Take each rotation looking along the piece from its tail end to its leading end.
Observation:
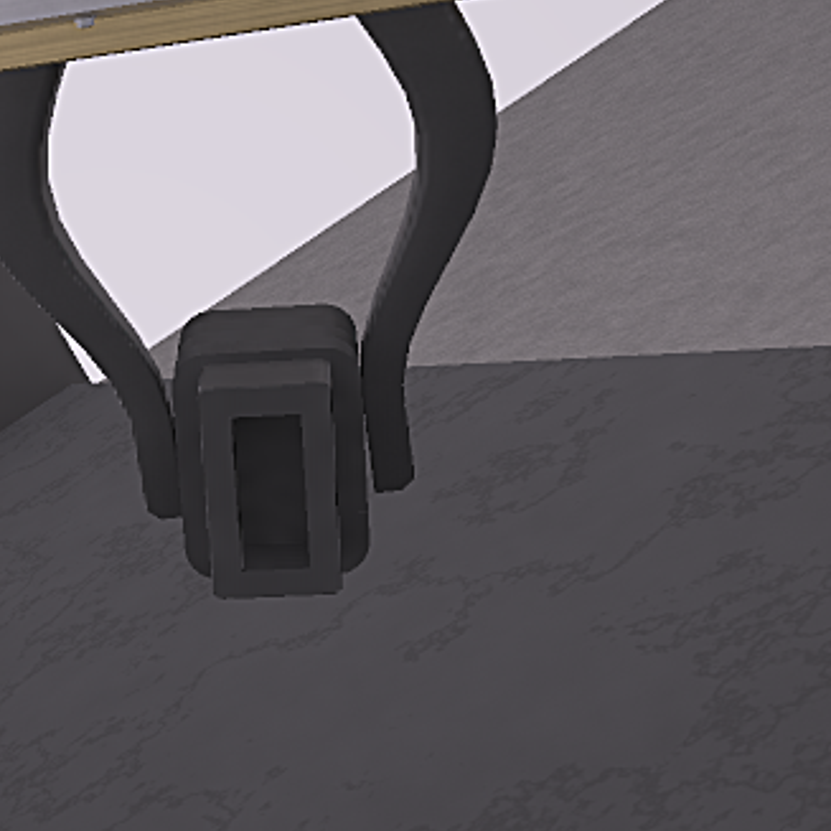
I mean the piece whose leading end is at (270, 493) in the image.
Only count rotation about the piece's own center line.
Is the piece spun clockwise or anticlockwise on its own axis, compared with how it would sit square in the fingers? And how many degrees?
5 deg anticlockwise
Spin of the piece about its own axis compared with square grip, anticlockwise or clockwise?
anticlockwise
